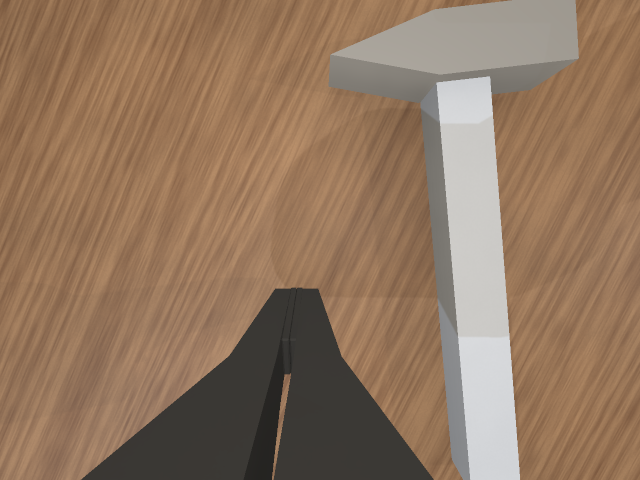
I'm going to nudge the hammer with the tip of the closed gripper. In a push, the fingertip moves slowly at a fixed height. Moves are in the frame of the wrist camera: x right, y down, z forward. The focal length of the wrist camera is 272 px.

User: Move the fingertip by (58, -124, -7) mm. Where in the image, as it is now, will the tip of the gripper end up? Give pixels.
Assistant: (435, 5)

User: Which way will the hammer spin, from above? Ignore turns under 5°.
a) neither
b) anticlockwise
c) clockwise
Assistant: c

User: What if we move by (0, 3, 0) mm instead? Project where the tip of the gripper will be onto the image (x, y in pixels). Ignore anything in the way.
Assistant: (297, 308)
